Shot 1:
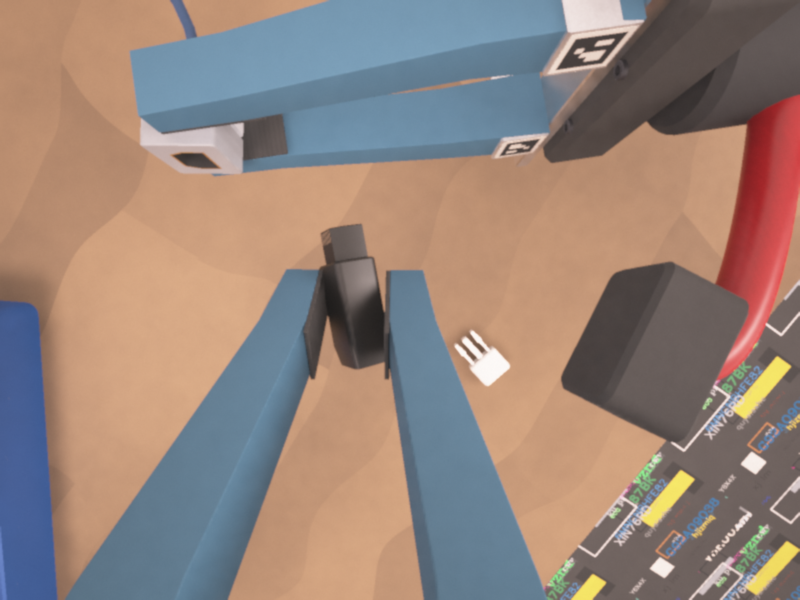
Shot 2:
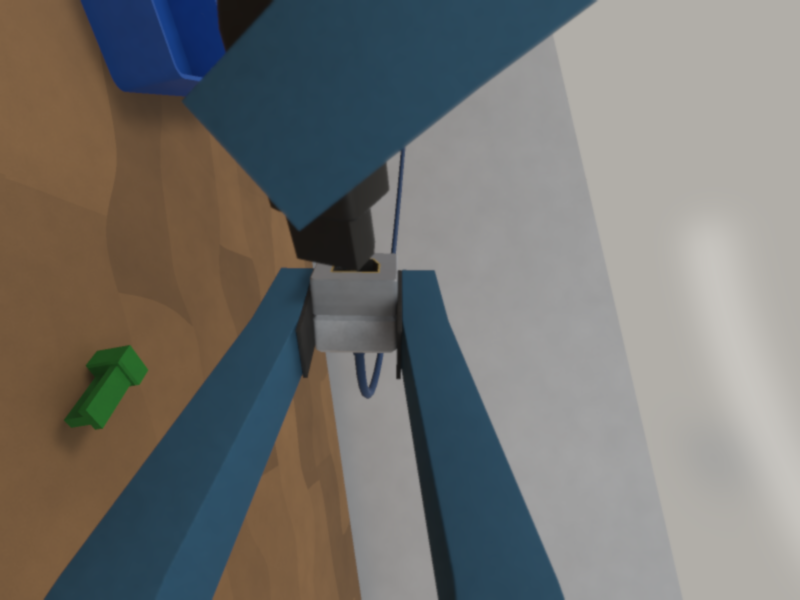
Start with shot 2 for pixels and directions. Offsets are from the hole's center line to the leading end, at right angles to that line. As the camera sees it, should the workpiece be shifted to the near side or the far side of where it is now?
the far side
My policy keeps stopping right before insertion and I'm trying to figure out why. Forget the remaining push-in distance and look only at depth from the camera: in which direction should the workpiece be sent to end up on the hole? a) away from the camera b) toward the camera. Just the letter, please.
a
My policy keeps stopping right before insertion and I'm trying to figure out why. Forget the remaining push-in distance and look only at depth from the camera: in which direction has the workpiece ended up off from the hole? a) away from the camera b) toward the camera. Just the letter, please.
b
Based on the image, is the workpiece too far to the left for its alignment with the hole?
Yes
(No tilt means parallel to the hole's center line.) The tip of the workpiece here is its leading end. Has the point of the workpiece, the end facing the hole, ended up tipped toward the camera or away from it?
Away from it
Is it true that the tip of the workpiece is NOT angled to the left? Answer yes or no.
yes
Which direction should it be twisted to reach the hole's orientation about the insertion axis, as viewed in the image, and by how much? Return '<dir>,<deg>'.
counterclockwise,27
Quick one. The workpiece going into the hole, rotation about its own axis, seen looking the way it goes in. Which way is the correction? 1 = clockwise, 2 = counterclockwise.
2
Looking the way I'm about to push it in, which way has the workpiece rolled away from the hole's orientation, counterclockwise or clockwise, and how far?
Clockwise, 27°.
